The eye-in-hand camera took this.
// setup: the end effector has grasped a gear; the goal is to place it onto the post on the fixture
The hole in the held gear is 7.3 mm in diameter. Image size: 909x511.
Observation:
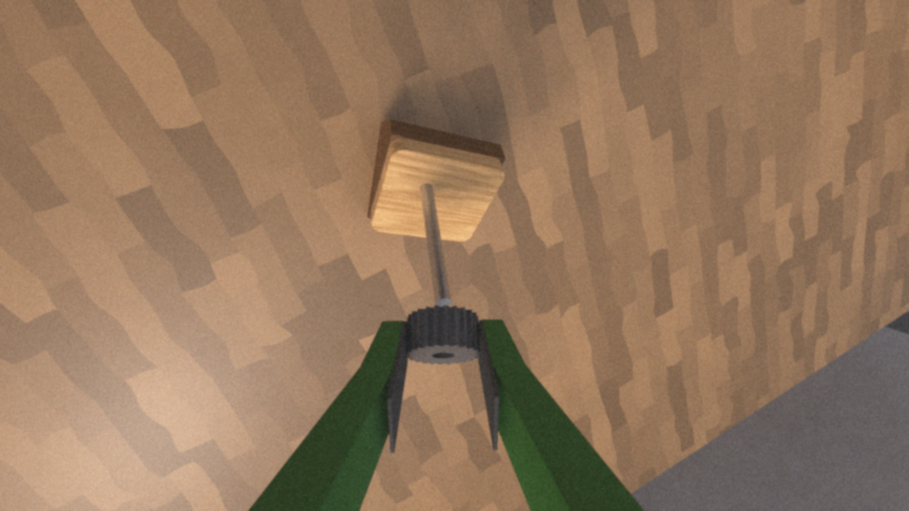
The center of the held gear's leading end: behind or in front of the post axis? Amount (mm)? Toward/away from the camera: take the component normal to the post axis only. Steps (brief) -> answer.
Leading end at [442, 318], post at [443, 303]
Gap along the axis ≈ 7.8 mm
Pushed straight on, it lands at [439, 298]
Its miss has a component of 4.8 px toward the viewer
Scale that way ≈ 1.48 px/mm
Offset = 4.8 / 1.48 = 3.2 mm
Final answer: in front, 3.2 mm

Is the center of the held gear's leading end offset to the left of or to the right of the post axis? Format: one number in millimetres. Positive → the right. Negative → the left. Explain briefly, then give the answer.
Leading end at [442, 318], post at [443, 303]
Gap along the axis ≈ 7.8 mm
Pushed straight on, it lands at [439, 298]
Its miss has a component of 3.0 px to the left
Scale that way ≈ 2.85 px/mm
Offset = 3.0 / 2.85 = 1.1 mm
Final answer: -1.1

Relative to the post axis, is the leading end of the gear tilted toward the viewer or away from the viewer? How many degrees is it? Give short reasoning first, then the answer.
If it were straight, the gear would be seen about 61° from end-on
It's seen about 70° from end-on
Its tail end leans 70 - 61 = 9° away from the viewer, so its leading end points toward the viewer
Final answer: toward, 9°

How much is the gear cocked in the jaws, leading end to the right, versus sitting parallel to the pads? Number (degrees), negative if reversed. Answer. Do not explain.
0

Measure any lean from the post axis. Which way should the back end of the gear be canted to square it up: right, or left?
It should be canted right.

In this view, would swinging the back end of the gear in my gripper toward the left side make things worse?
Yes

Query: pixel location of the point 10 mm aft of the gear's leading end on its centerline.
[443, 347]

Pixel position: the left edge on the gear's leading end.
[410, 319]

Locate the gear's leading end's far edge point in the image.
[444, 328]

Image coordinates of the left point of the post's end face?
[435, 304]

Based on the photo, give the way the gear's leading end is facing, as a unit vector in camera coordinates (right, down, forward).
[-0.02, -0.88, 0.48]

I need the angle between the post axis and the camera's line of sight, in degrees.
59°
